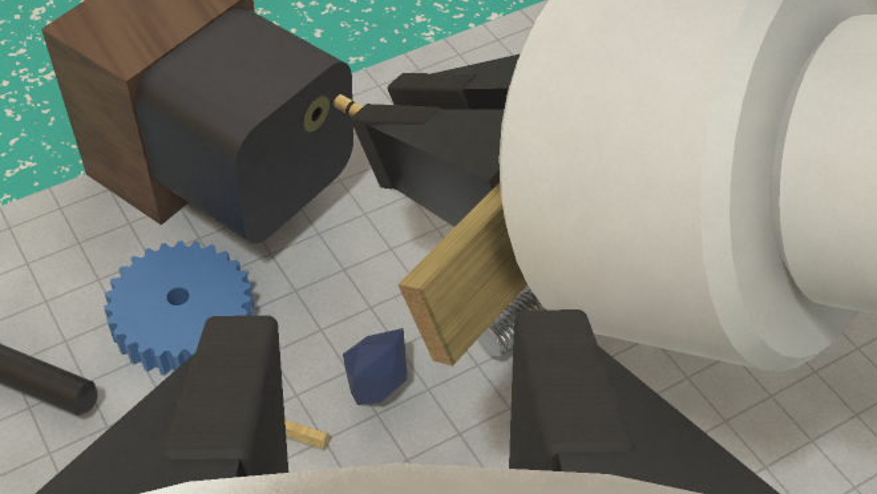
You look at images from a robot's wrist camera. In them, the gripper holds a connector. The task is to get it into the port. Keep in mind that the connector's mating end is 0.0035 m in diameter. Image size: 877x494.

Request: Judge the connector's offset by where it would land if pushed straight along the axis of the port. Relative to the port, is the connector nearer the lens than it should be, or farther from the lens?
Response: Nearer
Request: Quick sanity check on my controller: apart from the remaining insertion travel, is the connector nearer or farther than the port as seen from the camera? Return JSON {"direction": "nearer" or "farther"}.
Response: {"direction": "nearer"}
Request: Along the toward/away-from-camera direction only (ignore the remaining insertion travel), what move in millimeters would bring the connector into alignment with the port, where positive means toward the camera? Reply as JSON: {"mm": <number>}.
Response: {"mm": -6.6}
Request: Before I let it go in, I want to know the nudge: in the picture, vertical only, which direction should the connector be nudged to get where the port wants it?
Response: Down
